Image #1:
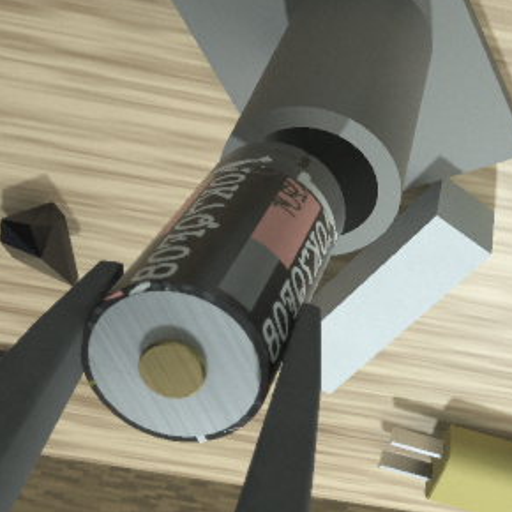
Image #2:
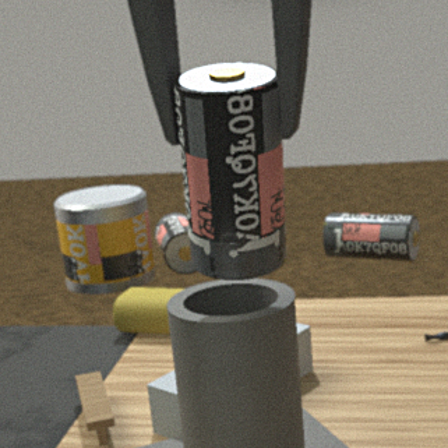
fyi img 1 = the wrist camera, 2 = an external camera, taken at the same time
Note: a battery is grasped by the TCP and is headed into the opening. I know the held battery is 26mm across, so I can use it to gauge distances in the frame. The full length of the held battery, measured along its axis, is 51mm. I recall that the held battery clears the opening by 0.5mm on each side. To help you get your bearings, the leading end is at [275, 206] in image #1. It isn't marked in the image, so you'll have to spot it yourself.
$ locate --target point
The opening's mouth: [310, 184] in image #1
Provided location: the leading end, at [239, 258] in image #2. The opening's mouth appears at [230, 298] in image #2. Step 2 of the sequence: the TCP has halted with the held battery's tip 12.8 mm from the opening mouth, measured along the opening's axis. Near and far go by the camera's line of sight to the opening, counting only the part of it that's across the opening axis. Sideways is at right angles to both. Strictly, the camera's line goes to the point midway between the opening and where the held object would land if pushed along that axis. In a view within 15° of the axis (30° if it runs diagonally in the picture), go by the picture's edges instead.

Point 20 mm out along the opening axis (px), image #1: [287, 248]
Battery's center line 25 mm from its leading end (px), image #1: [232, 273]
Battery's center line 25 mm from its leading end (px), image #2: [233, 172]
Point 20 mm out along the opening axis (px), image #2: [224, 230]
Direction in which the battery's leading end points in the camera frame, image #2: [0.07, 0.87, 0.48]
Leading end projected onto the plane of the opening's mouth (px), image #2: [242, 302]
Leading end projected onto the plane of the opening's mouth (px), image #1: [291, 167]
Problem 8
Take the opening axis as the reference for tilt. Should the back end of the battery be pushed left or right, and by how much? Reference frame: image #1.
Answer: Right, 5°
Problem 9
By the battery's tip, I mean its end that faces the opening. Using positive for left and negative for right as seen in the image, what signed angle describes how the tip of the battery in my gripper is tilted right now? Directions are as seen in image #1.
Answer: -5°
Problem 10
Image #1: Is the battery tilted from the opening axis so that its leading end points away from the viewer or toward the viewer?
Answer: Away
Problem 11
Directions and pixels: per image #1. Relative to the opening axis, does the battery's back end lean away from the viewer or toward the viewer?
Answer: Toward
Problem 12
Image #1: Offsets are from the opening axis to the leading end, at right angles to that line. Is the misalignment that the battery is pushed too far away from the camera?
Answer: No
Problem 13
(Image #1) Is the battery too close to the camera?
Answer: Yes.
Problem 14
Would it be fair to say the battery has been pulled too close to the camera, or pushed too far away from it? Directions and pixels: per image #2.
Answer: pulled
